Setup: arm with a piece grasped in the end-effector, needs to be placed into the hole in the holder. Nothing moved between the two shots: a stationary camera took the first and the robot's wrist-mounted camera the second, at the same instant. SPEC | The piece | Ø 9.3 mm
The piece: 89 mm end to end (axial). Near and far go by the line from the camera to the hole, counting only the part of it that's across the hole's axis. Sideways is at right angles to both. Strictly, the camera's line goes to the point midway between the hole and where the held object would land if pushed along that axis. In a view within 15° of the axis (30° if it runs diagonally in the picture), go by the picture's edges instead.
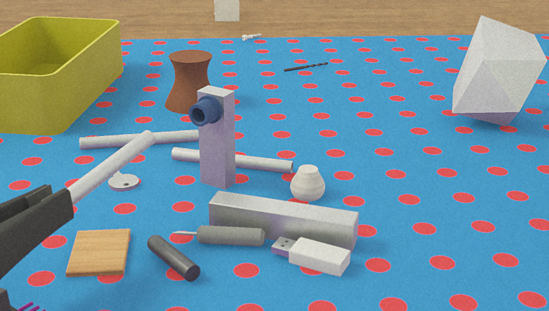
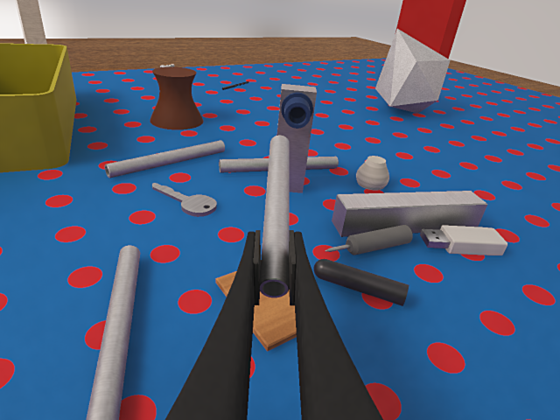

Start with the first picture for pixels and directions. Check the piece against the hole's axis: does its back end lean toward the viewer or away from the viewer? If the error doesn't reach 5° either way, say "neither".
neither
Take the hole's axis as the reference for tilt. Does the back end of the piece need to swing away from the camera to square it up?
No
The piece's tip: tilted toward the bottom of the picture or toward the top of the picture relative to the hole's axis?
Up
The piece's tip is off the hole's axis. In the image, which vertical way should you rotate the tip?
Down
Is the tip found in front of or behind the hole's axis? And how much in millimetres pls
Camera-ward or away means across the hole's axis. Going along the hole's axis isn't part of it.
Behind, 9.0 mm
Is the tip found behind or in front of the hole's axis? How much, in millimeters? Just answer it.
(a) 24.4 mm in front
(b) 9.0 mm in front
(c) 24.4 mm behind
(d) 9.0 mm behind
d
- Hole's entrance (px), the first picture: [197, 115]
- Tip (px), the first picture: [149, 137]
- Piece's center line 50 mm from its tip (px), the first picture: [93, 179]
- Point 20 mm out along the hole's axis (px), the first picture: [178, 126]
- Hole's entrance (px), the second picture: [297, 115]
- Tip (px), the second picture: [279, 143]
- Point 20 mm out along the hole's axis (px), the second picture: [298, 127]
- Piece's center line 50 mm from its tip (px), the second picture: [277, 209]
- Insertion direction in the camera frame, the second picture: [0.04, -0.52, 0.85]
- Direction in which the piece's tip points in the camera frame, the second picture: [0.04, -0.63, 0.77]
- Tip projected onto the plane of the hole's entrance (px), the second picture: [281, 119]
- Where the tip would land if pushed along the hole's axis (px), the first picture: [186, 117]
